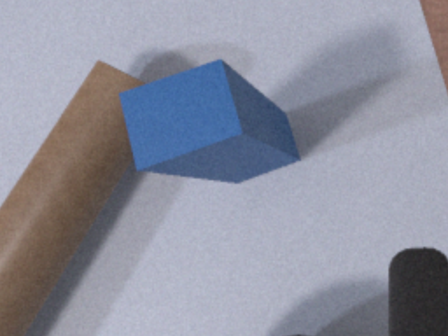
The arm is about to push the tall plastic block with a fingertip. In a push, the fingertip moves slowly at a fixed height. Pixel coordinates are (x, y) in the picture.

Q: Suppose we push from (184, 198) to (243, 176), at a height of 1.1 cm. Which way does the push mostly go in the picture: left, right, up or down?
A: right

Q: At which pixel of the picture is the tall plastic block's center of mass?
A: (231, 134)

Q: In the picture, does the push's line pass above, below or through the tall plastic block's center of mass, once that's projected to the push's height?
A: Below it

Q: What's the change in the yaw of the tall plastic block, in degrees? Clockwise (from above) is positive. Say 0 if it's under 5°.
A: -34
